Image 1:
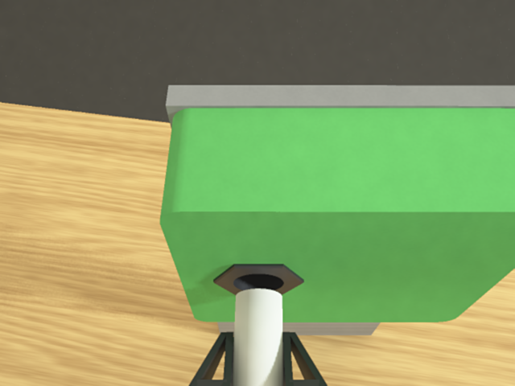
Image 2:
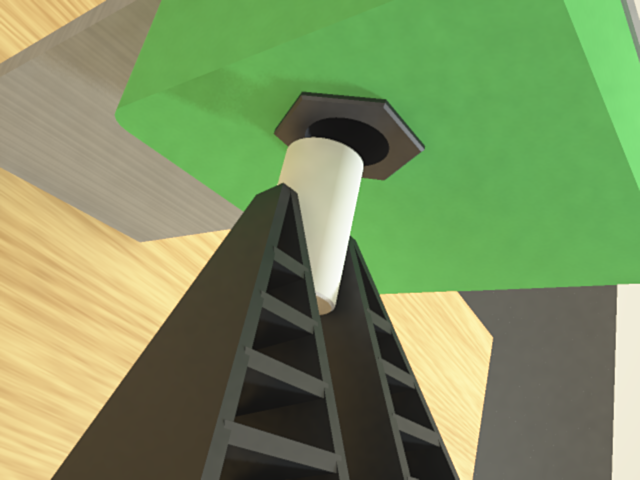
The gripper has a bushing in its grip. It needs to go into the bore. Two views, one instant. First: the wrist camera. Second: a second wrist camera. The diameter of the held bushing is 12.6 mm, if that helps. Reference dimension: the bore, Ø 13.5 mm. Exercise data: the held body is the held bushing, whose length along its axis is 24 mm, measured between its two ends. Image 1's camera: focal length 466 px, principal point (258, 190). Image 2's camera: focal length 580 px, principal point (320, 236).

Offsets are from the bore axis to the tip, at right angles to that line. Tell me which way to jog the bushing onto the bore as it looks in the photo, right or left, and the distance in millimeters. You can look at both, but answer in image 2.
Right, 3 millimeters
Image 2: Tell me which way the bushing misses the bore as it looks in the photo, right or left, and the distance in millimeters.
Left, 3 millimeters
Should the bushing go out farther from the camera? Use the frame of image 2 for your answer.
No
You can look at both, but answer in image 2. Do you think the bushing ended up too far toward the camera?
No
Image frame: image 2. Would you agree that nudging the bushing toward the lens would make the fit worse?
No
